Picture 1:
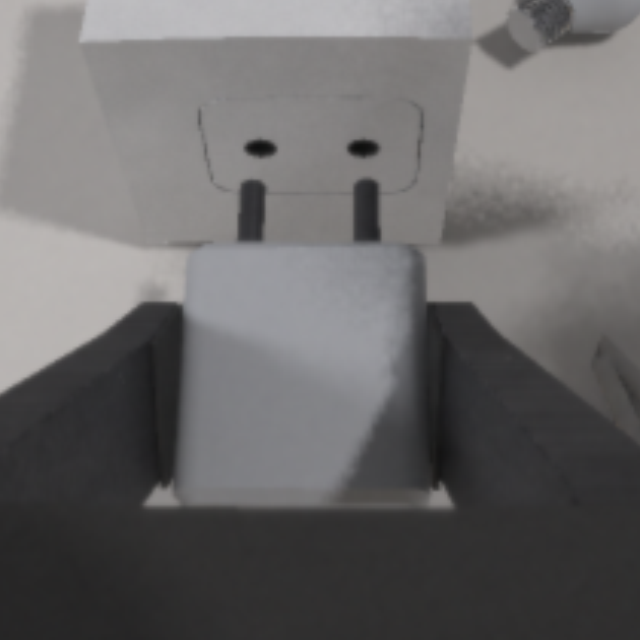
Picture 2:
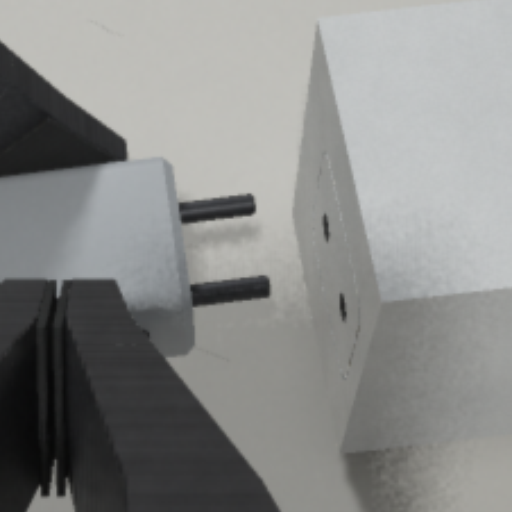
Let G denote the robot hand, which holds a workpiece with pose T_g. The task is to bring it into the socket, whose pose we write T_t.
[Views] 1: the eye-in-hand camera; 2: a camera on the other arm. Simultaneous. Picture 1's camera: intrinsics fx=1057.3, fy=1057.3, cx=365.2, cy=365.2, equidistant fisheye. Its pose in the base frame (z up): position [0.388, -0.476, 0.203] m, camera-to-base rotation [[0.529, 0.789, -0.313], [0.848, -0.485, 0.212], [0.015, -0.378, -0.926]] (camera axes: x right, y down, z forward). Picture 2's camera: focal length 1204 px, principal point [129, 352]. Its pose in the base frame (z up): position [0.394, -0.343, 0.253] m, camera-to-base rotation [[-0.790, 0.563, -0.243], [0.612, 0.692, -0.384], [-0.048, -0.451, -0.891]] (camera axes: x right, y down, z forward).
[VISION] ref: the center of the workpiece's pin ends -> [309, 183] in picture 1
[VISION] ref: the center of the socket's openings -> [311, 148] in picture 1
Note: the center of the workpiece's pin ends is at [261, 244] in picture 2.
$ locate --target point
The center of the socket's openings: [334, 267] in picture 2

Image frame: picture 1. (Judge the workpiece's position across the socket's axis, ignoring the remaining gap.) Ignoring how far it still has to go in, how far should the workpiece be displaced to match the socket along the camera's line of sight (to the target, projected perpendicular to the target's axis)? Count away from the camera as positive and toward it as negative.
+12.6 mm

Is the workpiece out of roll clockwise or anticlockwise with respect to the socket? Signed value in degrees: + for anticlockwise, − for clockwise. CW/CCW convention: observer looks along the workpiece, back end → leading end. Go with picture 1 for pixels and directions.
1

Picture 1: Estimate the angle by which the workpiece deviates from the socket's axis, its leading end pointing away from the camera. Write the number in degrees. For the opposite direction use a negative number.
-1

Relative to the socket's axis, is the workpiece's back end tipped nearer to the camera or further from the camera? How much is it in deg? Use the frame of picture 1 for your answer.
1° further
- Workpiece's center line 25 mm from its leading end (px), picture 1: [306, 320]
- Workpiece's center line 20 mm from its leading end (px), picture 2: [160, 257]
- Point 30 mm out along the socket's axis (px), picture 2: [188, 283]
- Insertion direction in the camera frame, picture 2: [0.99, -0.11, 0.00]
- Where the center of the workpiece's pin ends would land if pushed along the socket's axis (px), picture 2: [341, 235]
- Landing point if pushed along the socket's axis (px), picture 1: [312, 108]

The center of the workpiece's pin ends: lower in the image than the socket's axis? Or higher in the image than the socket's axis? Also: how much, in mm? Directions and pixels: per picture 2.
6.1 mm higher

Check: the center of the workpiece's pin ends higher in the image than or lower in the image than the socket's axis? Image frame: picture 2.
Higher
